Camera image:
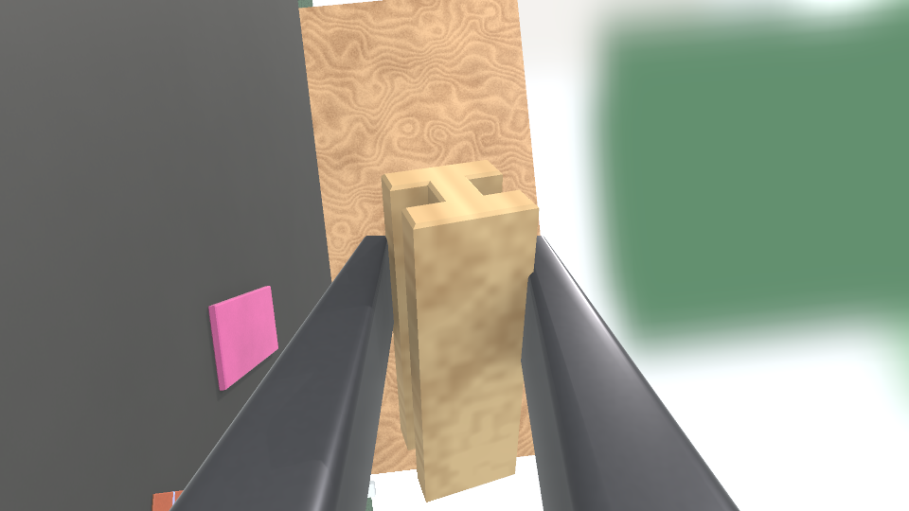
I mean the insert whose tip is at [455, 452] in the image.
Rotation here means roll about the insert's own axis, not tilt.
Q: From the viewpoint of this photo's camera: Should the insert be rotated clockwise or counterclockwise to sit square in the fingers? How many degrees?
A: Clockwise, 20°

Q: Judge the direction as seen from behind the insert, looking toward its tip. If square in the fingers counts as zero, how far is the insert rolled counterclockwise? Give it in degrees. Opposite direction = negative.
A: 20
